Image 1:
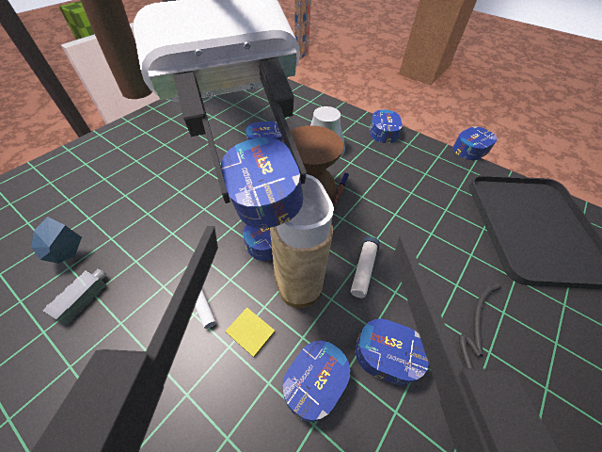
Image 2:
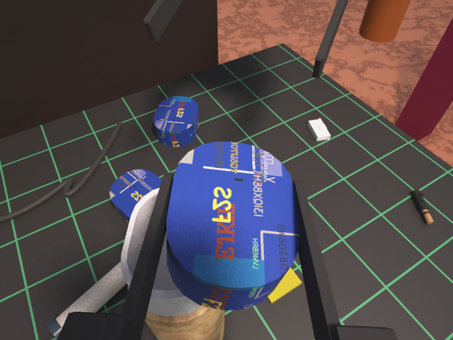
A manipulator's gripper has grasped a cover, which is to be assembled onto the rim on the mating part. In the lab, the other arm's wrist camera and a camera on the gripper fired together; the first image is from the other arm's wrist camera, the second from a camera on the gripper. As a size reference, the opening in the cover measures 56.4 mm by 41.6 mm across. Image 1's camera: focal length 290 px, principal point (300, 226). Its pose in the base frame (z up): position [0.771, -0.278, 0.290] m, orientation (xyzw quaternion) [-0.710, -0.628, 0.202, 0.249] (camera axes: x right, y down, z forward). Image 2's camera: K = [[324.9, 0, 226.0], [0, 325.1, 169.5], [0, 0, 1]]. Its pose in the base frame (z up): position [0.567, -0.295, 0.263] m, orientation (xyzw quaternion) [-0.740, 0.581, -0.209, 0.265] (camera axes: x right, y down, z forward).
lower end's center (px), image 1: (266, 192)
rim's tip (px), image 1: (300, 199)
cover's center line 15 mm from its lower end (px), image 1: (261, 177)
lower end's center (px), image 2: (226, 233)
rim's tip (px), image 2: (171, 235)
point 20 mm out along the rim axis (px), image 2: (165, 210)
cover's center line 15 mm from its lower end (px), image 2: (231, 214)
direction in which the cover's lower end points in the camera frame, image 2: [-0.14, 0.63, 0.77]
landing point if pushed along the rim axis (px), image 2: (226, 245)
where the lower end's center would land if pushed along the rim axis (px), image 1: (267, 202)
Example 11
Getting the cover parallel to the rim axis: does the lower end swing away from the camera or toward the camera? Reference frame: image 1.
toward
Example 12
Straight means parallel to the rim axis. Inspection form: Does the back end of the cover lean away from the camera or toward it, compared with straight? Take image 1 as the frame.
The back end leans 2° toward the camera.
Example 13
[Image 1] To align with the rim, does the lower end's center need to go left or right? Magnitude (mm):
25 mm right
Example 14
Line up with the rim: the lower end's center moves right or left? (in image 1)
right
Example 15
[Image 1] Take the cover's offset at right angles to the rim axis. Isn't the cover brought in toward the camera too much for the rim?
Yes
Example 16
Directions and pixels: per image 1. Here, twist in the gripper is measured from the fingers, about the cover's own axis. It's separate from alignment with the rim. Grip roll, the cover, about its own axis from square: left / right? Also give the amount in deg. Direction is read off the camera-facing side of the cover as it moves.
0°
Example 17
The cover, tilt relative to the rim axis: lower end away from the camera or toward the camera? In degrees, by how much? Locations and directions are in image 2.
1° away
